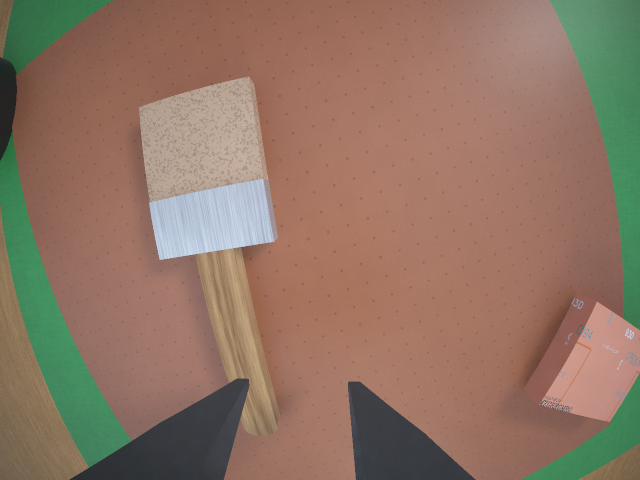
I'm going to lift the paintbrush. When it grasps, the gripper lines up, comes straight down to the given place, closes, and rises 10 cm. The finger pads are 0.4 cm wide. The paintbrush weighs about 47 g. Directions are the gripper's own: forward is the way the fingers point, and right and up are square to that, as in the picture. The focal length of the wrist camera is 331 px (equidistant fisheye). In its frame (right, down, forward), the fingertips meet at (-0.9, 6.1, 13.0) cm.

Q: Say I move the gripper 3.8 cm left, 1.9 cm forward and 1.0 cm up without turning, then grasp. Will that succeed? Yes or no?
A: Yes
